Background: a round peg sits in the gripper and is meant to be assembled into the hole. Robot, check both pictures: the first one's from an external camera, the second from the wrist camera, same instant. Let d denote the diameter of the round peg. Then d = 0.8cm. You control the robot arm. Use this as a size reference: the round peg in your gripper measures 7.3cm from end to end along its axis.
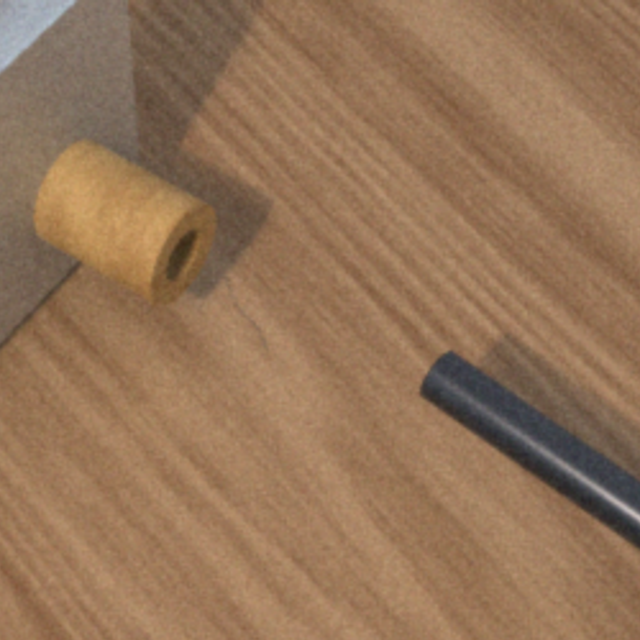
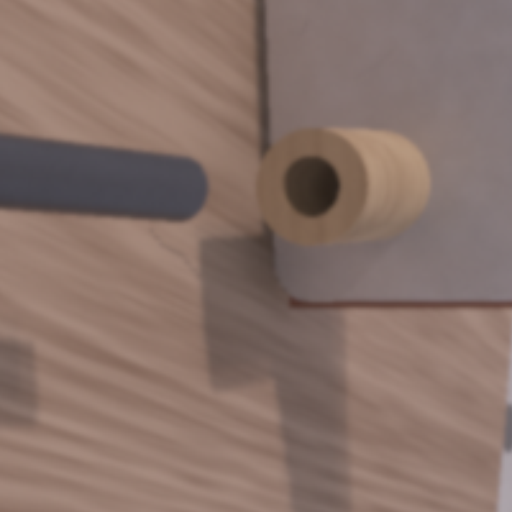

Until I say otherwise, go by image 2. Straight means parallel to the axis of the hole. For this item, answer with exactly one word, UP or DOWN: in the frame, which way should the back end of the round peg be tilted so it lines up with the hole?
DOWN
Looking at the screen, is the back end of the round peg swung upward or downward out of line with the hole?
upward
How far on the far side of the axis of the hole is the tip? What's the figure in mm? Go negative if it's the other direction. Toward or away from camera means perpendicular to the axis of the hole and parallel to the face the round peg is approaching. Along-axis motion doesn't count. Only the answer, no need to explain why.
-5
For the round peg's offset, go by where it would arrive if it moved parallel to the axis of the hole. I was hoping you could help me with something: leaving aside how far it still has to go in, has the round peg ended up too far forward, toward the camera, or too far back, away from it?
forward
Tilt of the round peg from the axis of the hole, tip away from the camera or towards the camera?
Towards
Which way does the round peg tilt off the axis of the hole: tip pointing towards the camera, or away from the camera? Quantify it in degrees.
Towards, 4°
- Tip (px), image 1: (434, 372)
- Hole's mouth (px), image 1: (183, 255)
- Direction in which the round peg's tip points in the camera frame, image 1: [-0.79, -0.58, 0.21]
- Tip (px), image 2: (181, 189)
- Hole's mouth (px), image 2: (310, 186)
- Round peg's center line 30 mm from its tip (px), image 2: (15, 172)
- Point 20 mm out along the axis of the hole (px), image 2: (242, 188)
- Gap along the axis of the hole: 45 mm
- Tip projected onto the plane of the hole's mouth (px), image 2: (345, 185)
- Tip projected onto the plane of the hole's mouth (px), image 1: (183, 231)
